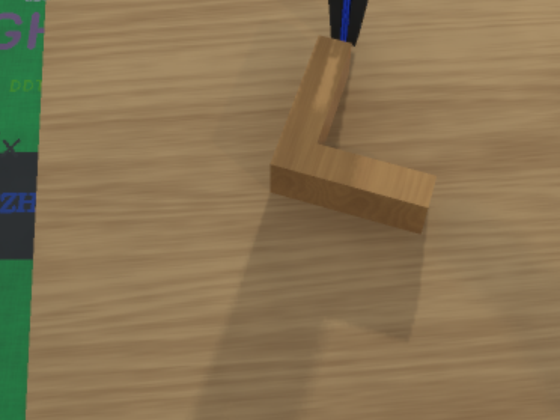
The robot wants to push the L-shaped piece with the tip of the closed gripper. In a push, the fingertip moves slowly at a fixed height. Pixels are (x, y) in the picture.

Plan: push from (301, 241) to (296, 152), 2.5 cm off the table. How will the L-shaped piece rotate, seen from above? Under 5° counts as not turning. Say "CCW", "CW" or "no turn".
CW
